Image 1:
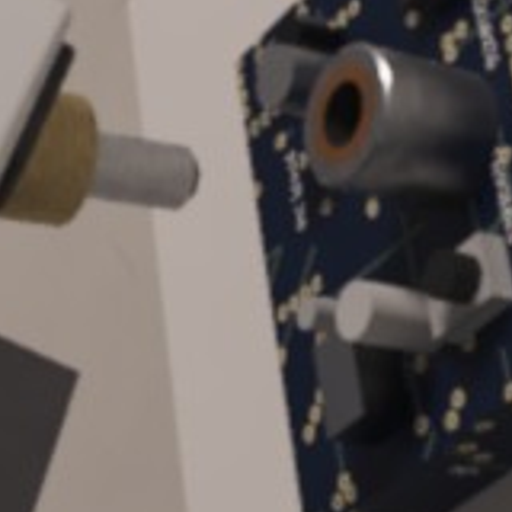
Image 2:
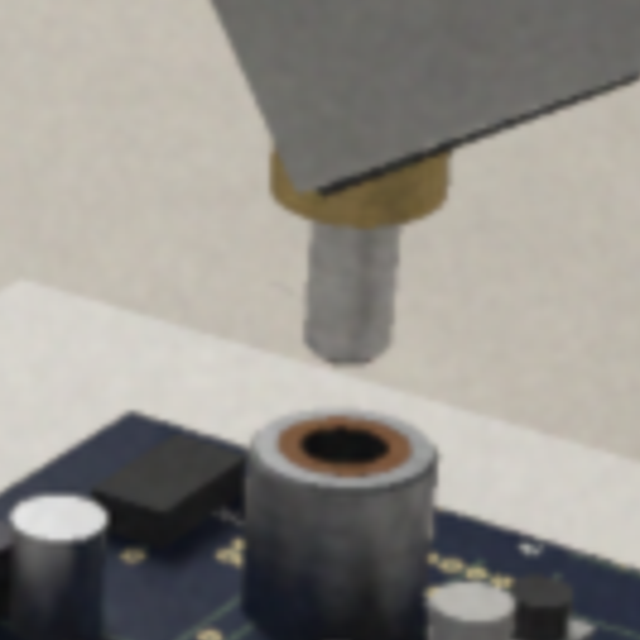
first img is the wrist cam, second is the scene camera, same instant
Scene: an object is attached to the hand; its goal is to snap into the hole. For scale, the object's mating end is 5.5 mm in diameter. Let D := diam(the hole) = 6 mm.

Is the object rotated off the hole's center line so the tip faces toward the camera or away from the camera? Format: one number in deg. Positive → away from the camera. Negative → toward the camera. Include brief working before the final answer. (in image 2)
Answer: Tip at [346, 352]
10 mm back along its center line: [357, 204]
If it were straight, that would be at [358, 201]
The difference has a component of 3.2 px toward the camera
At about 6.34 px/mm, that's 3.2 / 6.34 = 0.5 mm
Its tail end leans asin(0.5 / 10) = 3° that way, so its tip points away from the camera
Answer: 3
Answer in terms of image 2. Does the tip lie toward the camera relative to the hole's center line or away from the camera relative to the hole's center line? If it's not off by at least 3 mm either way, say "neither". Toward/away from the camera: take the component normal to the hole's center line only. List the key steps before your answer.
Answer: Image 2: tip at [346, 352], hole at [344, 446]
Image 1: tip at [188, 179], hole at [343, 114]
Let g be the gap along the axis, d the offset away from image 2's camera, and s the offset to the right in image 2
s ≈ -0.3 mm
In image 2 it looks 5.9 mm out along the axis: 0.9 g + 0.44 d = 5.9
In image 1 it looks 8.4 mm across the axis (down is positive): -0.93 d + 0.37 s = 8.4
Solving: g = 11.0 mm, d = -9.2 mm
Answer: toward
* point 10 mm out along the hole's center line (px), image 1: [244, 89]
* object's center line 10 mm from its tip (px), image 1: [78, 162]
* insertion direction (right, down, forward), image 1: [0.78, 0.21, 0.60]
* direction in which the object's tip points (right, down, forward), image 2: [0.01, 0.79, 0.61]
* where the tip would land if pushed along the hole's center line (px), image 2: [334, 509]
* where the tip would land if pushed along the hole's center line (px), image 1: [297, 202]
